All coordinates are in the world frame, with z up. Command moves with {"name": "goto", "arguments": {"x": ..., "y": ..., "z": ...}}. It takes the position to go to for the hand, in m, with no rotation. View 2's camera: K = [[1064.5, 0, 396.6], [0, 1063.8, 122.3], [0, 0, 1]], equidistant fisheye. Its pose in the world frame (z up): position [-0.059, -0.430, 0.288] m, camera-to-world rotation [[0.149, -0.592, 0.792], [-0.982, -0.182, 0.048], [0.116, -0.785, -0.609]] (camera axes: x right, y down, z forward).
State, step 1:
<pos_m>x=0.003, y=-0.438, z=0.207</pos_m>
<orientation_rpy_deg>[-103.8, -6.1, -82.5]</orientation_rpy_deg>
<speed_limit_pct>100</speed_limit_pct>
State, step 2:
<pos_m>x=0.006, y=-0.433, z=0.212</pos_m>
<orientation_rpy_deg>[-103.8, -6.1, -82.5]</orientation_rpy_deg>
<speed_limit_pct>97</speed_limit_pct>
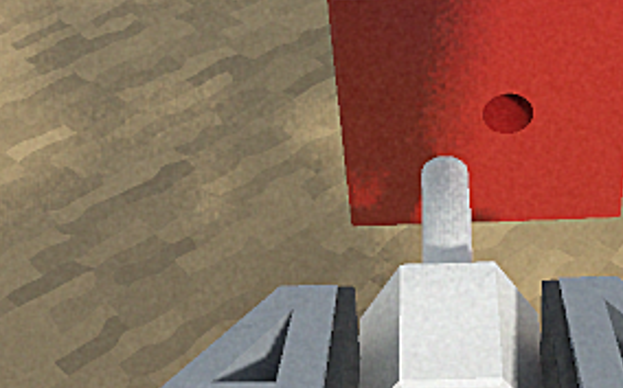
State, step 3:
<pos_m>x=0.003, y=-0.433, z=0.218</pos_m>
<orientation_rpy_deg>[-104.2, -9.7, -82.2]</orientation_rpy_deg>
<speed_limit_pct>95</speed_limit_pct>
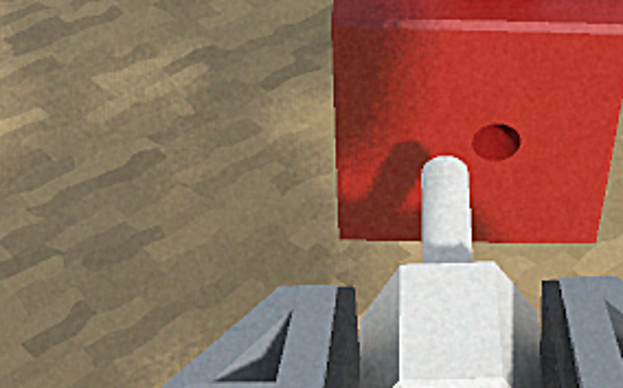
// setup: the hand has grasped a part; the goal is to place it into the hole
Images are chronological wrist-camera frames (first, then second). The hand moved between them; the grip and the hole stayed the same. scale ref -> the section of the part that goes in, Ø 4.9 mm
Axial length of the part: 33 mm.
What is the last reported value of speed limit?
95%
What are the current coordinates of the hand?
x=0.003, y=-0.433, z=0.218
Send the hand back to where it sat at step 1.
{"name": "goto", "arguments": {"x": 0.003, "y": -0.438, "z": 0.207}}
